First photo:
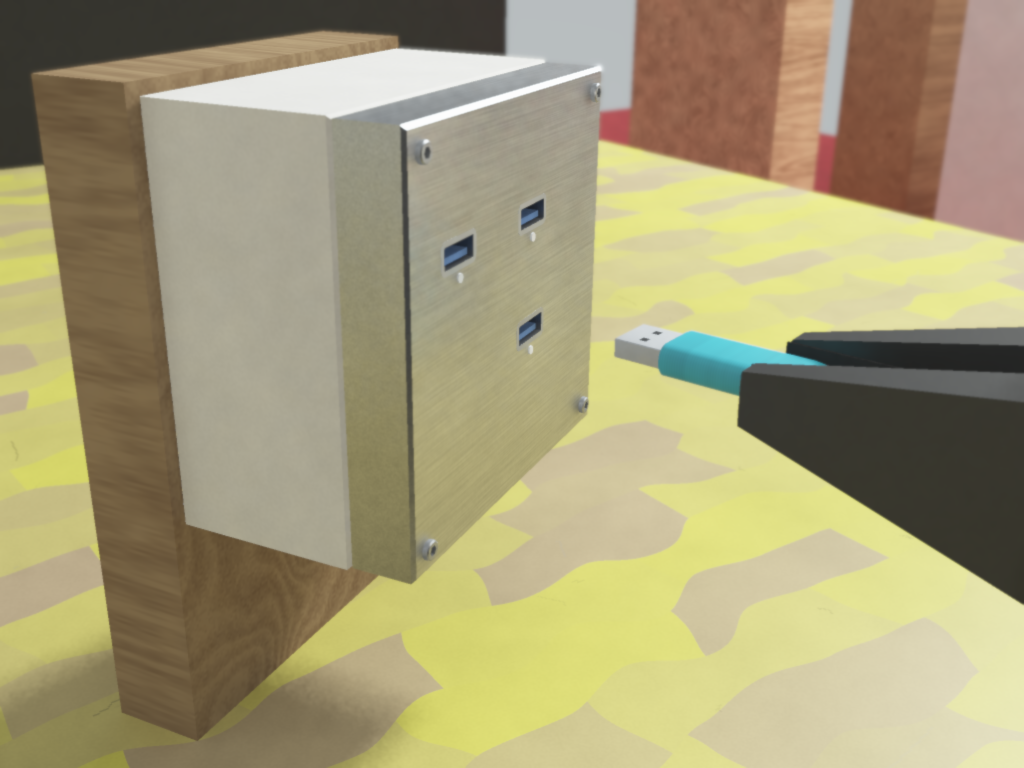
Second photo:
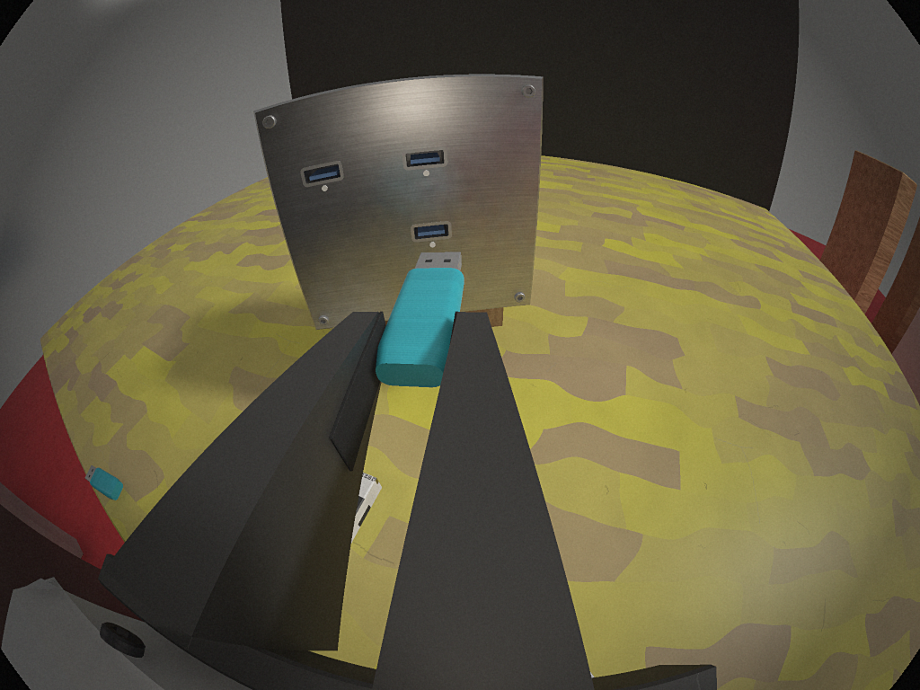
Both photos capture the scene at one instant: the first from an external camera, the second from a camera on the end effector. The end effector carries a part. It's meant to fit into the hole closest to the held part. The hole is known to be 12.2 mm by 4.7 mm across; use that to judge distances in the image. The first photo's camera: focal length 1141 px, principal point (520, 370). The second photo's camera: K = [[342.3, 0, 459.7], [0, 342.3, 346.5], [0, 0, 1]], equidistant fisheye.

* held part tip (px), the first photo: (628, 340)
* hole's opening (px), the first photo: (530, 328)
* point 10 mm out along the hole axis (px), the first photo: (570, 335)
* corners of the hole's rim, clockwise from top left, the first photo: (518, 327), (541, 311), (540, 330), (518, 346)
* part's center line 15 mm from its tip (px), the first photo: (687, 355)
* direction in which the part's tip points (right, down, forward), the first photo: [-0.79, -0.23, 0.56]
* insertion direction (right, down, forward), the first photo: [-0.90, -0.17, 0.39]
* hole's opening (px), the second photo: (431, 231)
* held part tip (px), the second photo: (441, 258)
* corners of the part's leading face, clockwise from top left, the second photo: (420, 252), (461, 251), (461, 265), (422, 265)
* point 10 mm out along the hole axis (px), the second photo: (433, 243)
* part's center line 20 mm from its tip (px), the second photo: (430, 295)
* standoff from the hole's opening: 23.4 mm
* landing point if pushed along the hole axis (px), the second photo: (435, 229)
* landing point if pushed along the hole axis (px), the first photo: (533, 323)
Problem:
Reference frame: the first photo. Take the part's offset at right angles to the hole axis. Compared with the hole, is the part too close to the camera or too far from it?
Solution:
Too far
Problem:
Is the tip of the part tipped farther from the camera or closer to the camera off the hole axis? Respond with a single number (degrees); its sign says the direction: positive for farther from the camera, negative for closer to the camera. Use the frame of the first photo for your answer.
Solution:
12
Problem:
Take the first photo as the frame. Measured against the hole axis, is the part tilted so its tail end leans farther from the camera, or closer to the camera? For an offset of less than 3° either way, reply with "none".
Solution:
closer
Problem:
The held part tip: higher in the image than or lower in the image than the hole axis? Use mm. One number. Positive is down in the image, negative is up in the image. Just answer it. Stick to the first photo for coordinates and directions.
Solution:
-1.3
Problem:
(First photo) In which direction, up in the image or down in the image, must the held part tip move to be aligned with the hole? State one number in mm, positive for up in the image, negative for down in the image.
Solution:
-1.3
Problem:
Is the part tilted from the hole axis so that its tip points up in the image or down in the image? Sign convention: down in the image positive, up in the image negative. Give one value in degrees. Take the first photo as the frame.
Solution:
-4
